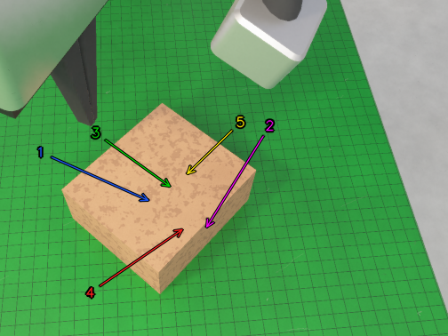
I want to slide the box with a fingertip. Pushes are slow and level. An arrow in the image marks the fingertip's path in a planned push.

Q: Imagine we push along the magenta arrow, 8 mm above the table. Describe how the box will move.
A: It slides, and turns clockwise by about 30° (seen from above).
